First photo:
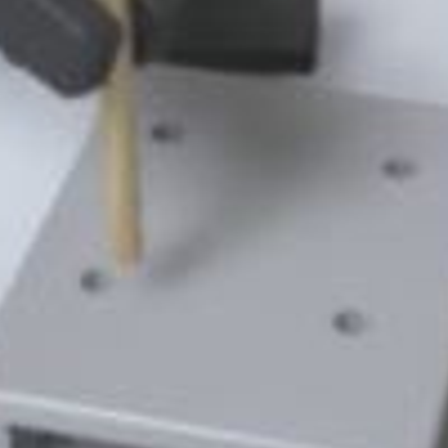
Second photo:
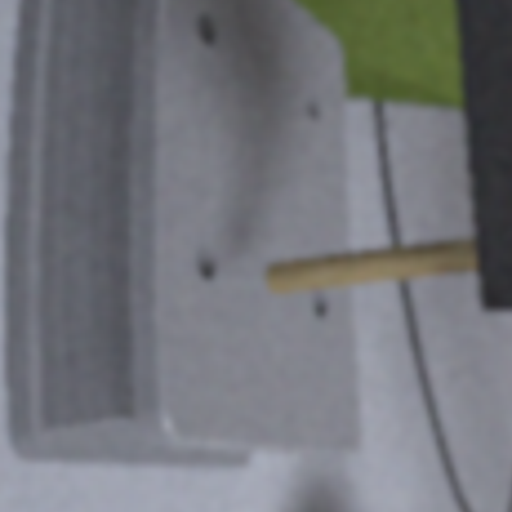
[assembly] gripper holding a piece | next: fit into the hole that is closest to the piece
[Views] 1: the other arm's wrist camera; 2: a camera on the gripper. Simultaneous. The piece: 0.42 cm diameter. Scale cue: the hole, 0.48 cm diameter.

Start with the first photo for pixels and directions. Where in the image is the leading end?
(126,254)

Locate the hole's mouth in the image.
(98,280)

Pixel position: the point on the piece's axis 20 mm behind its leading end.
(118,128)

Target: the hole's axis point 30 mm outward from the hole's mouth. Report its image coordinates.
(90,86)

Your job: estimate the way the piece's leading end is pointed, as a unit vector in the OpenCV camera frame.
[0.02, 0.81, 0.59]

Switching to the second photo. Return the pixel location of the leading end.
(273,278)

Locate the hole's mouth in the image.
(206,261)

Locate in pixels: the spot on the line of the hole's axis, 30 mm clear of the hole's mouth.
(423,219)

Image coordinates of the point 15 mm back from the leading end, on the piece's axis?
(379,265)

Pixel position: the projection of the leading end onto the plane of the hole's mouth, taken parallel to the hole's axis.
(225,287)

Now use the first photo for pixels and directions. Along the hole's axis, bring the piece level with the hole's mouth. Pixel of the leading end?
(128,299)

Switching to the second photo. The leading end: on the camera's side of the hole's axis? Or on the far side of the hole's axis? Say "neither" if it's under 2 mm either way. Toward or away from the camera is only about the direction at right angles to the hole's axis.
Far side

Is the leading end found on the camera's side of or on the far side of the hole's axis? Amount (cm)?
0.38 cm to the far side

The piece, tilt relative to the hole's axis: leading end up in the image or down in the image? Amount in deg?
2.6° up

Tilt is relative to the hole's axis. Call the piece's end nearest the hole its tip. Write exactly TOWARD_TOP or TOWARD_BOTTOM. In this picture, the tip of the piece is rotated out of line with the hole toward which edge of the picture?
TOWARD_TOP

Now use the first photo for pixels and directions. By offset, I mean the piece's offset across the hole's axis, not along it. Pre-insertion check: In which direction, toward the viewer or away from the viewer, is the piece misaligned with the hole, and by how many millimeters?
Toward the viewer, 3.9 mm

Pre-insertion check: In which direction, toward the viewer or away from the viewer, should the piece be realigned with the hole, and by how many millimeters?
Away from the viewer, 3.9 mm

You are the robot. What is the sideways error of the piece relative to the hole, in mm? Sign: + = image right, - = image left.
+3.7 mm
